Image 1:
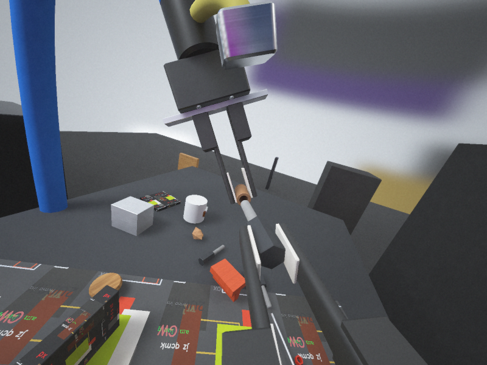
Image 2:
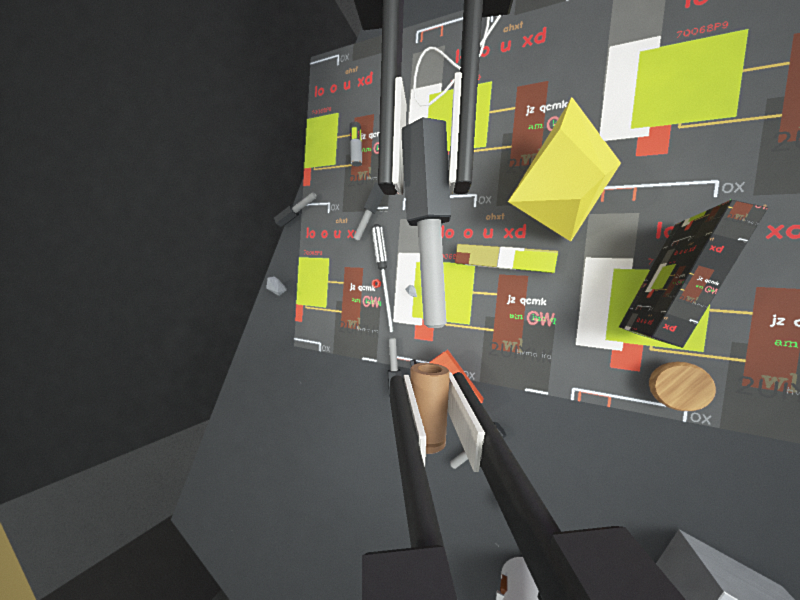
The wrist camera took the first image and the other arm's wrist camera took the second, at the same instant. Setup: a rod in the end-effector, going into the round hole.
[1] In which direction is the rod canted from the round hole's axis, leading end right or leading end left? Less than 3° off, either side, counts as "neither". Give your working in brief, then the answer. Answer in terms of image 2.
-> Leading end at (435,326)
50 mm back along its center line: (427,192)
If it were straight, that would be at (441,190)
The difference has a component of 14.5 px left
At about 2.77 px/mm, that's 14.5 / 2.77 = 5.2 mm
Its rear end leans asin(5.2 / 50) = 6° that way, so its leading end points right
Answer: right
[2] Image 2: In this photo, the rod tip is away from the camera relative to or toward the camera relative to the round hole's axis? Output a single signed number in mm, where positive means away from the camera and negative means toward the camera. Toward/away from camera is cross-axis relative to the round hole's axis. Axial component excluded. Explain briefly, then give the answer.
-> Image 2: leading end at (435,326), round hole at (430,368)
Image 1: leading end at (244,203), round hole at (243,199)
Let g be the gap along the axis, d the offset away from image 2's camera, and s the offset to the right in image 2
s ≈ 1.1 mm
In image 2 it looks 15.6 mm out along the axis: 0.95 g + 0.33 d = 15.6
In image 1 it looks 3.7 mm out along the axis: 0.41 g + 0.88 d - 0.23 s = 3.7
Solving: g = 17.7 mm, d = -3.8 mm
Answer: -3.8
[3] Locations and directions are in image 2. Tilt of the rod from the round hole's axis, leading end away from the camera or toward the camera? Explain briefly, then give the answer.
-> Leading end at (435,326)
50 mm back along its center line: (427,192)
If it were straight, that would be at (441,190)
The difference has a component of 1.2 px away from the camera
At about 0.78 px/mm, that's 1.2 / 0.78 = 1.5 mm
Its rear end leans asin(1.5 / 50) = 2° that way, so its leading end points toward the camera
Answer: toward
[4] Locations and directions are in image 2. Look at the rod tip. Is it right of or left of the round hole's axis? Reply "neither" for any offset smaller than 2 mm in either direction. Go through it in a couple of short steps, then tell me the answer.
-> Leading end at (435,326), round hole at (430,368)
Gap along the axis ≈ 17.8 mm
Pushed straight in, it lands at (432,372)
Its miss has a component of 2.8 px right
Scale that way ≈ 2.57 px/mm
Offset = 2.8 / 2.57 = 1.1 mm
Answer: neither
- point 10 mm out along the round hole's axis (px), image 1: (244,203)
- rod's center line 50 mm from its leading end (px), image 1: (260,234)
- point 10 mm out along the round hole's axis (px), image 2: (431,344)
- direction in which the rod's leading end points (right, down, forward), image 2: [0.07, 1.00, 0.07]
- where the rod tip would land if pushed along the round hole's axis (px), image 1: (242,196)
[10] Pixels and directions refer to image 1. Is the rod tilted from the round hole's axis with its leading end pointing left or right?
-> left
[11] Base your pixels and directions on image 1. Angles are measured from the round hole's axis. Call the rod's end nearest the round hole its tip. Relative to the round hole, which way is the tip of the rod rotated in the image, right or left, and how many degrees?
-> Left, 5 degrees
